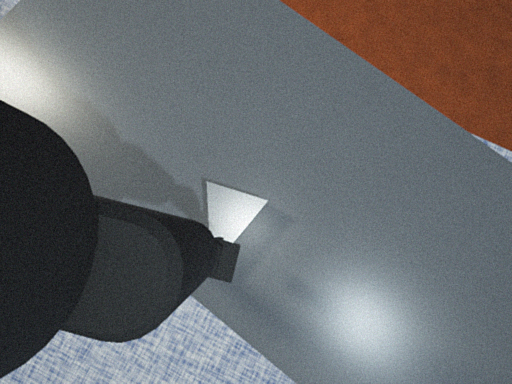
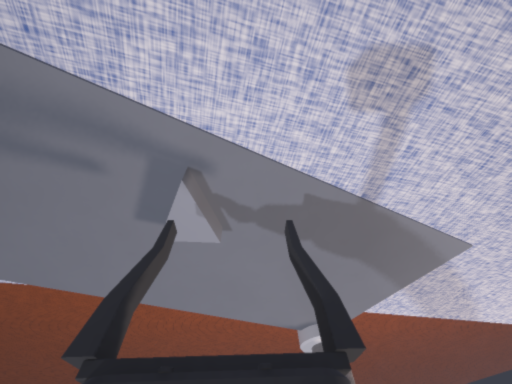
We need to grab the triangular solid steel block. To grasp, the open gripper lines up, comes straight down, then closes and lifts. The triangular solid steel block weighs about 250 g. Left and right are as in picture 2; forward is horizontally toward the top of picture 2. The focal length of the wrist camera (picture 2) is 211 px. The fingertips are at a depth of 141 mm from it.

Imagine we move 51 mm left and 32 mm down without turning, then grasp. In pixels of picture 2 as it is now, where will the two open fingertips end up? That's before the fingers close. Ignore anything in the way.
(121, 198) and (215, 198)

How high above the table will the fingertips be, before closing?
10 mm

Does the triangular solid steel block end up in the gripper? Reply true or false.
true

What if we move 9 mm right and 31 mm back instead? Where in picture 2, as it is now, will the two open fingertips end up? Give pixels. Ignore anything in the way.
(196, 255) and (292, 254)

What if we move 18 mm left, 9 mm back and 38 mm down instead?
(169, 201) and (257, 201)

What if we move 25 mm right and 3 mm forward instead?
(212, 222) and (322, 221)

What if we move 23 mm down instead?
(184, 203) and (280, 203)

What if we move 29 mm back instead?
(184, 254) and (282, 253)

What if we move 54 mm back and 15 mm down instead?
(194, 257) and (277, 256)

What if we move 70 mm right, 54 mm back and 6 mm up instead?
(277, 276) and (366, 275)
